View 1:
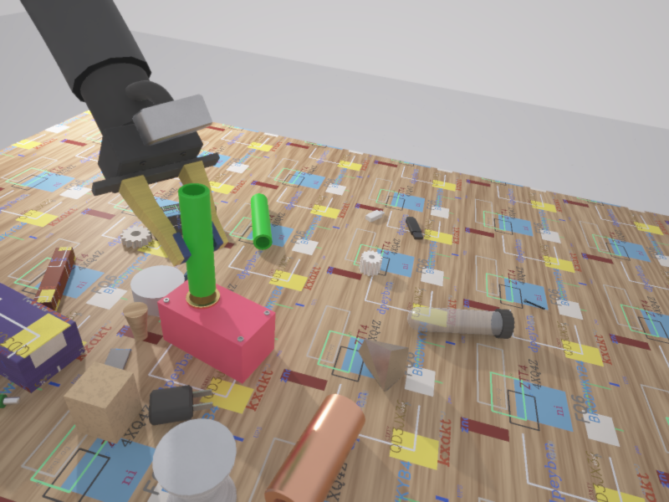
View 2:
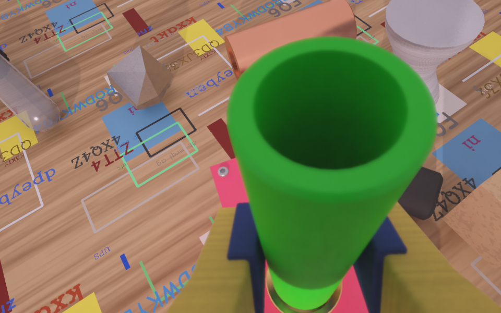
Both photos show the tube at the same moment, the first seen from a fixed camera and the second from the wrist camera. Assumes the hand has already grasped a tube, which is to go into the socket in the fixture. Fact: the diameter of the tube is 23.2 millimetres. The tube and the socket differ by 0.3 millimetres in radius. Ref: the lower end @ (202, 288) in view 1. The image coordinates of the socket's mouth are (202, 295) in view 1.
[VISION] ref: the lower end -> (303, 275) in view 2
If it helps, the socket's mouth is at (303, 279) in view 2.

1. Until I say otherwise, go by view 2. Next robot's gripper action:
It's lined up and straight, so slide it straight in.
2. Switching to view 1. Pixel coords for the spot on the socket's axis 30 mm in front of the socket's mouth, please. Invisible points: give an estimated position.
(200, 269)
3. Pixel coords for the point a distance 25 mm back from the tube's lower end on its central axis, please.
(200, 266)
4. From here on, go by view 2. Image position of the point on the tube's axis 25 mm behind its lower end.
(305, 259)
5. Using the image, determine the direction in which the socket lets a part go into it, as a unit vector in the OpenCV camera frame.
[0.11, 0.50, 0.86]
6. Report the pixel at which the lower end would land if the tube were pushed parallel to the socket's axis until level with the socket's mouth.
(302, 279)
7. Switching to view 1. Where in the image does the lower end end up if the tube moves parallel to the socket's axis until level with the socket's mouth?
(203, 295)
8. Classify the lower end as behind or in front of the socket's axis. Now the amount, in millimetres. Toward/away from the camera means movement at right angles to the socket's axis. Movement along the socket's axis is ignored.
0.1 mm behind
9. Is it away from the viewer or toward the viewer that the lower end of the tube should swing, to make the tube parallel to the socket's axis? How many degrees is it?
0°
